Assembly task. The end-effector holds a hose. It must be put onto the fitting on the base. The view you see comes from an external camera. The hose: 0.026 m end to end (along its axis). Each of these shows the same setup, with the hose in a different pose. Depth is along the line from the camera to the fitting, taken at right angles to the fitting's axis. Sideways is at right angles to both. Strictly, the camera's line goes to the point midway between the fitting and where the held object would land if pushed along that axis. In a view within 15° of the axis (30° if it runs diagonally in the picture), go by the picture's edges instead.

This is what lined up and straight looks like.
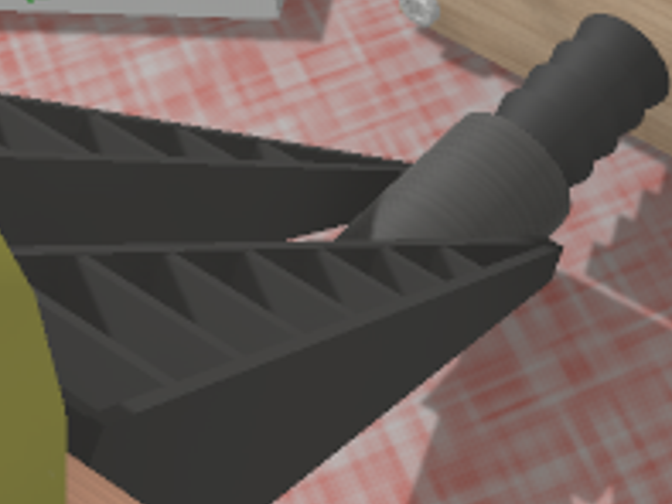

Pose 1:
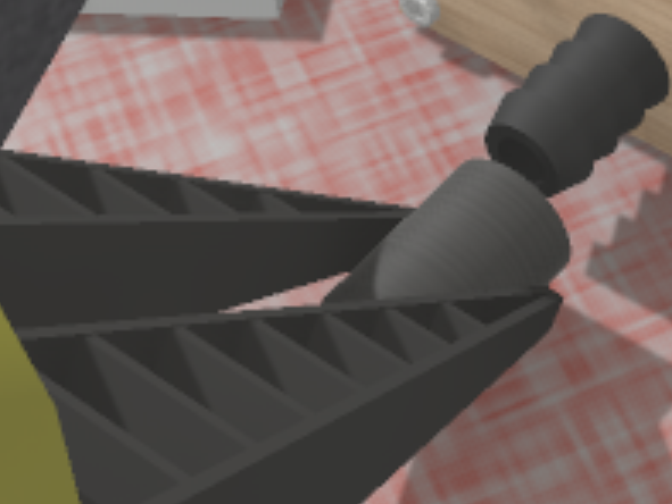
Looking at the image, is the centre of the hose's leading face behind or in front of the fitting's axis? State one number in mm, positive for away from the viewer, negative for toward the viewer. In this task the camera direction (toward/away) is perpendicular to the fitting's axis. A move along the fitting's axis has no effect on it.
1.3
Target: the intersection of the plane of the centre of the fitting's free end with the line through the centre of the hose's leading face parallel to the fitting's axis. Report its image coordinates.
[540, 188]

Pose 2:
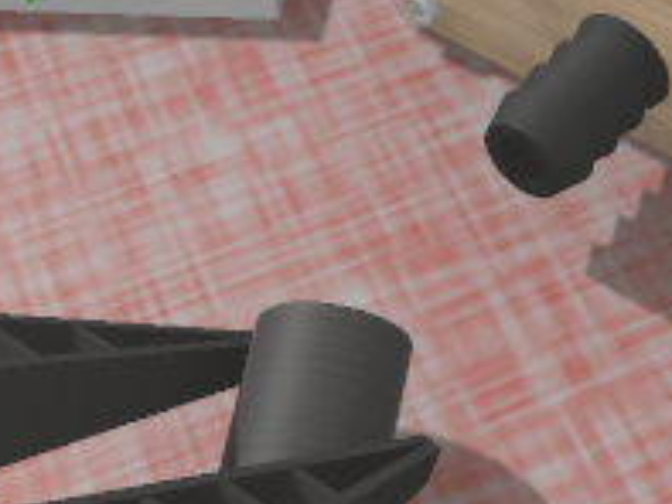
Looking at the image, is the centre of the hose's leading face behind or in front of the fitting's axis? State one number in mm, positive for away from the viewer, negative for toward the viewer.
1.4
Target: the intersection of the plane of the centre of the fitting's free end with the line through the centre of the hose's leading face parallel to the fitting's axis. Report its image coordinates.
[511, 159]

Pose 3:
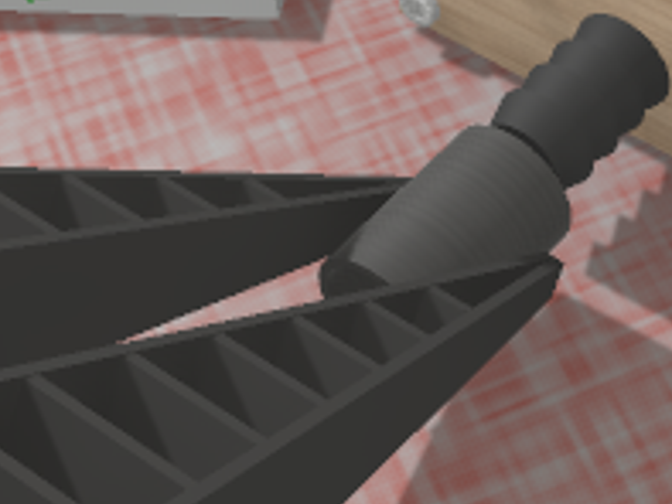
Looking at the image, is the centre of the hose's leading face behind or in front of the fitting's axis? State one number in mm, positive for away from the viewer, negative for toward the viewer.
-2.3
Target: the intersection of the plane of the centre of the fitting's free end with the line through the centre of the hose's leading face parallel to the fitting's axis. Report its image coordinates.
[534, 162]

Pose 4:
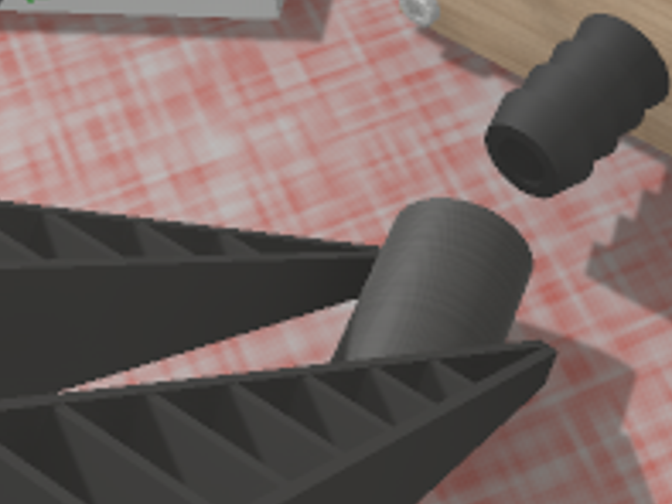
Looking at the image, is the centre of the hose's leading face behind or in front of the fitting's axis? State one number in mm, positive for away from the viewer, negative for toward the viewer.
5.2
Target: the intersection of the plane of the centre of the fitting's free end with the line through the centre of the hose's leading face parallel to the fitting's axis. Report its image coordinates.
[520, 189]

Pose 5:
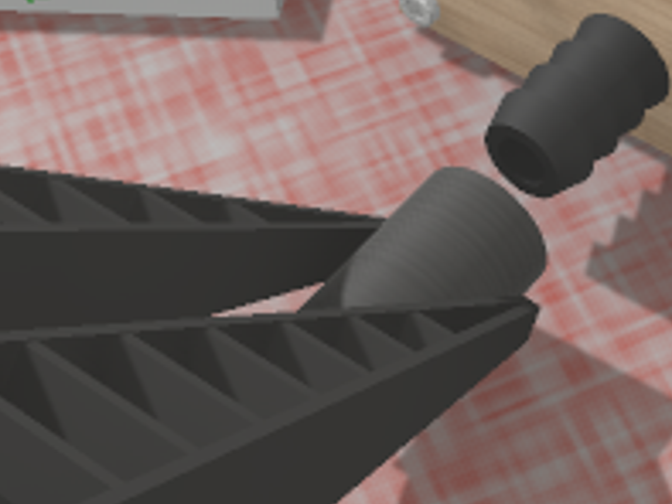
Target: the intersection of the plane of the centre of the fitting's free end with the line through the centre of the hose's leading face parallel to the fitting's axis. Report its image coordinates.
[537, 173]

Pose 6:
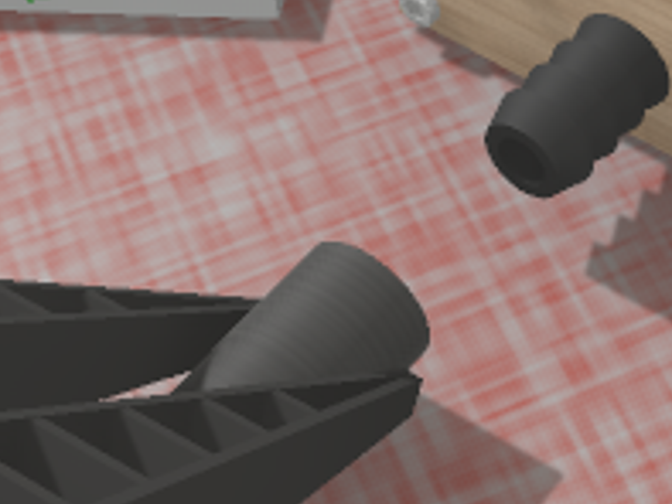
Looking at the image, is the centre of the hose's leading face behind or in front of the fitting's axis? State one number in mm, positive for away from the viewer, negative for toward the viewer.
3.6
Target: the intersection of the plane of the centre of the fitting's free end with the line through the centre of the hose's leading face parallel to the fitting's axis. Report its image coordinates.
[505, 165]

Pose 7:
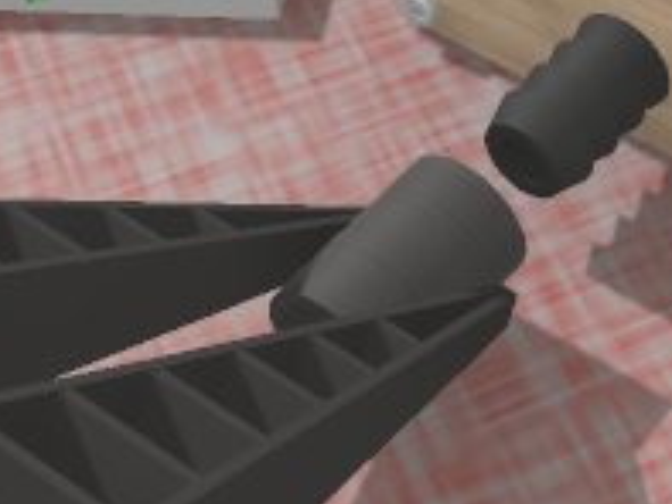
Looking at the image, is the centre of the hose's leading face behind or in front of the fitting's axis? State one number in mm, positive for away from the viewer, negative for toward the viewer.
0.2
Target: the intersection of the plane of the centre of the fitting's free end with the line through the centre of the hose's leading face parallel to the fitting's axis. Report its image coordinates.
[520, 161]
